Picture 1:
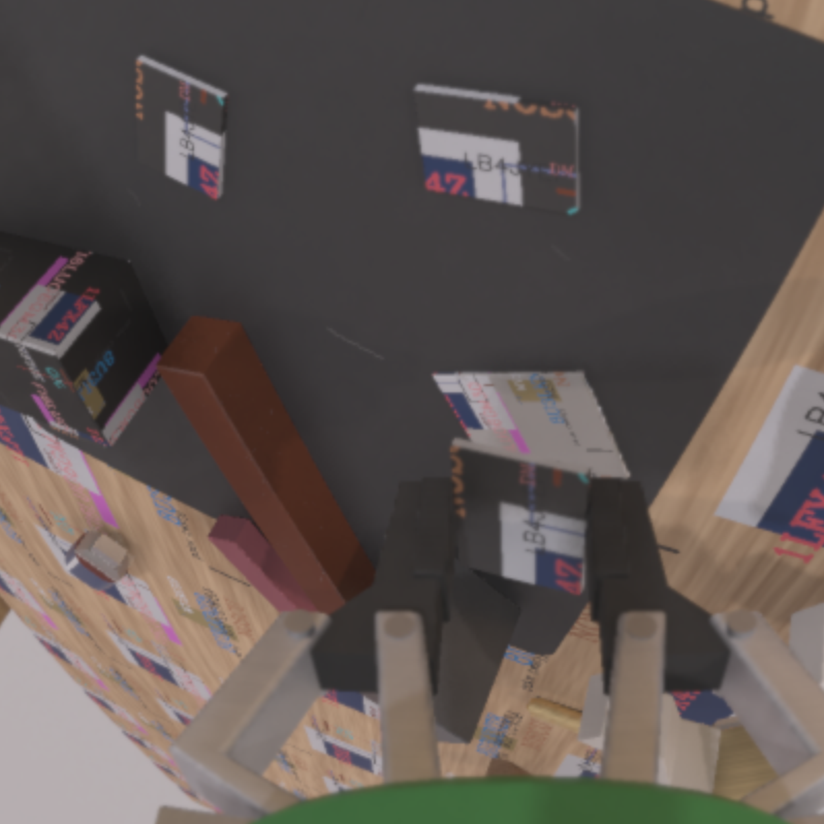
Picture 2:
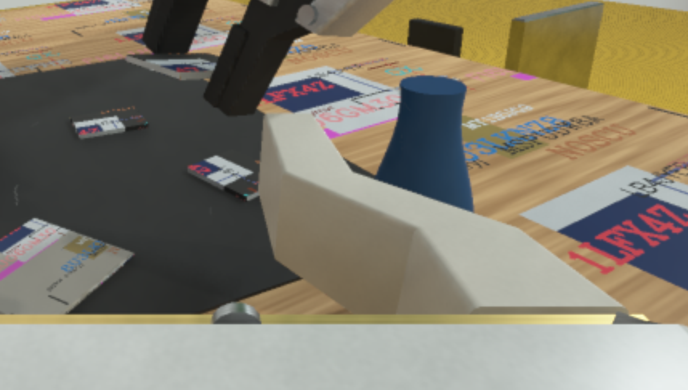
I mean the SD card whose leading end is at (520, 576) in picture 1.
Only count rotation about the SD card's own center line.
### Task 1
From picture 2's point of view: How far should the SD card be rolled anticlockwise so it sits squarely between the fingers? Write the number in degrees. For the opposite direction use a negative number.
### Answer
-18.2
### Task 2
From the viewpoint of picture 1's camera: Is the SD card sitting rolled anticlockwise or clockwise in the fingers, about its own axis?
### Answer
clockwise
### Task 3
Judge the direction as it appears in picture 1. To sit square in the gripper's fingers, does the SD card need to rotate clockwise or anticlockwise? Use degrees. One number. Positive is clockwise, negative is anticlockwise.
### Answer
-18.2
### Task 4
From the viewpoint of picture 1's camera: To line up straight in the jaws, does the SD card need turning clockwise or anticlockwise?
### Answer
anticlockwise
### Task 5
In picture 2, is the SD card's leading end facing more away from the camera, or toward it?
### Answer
toward
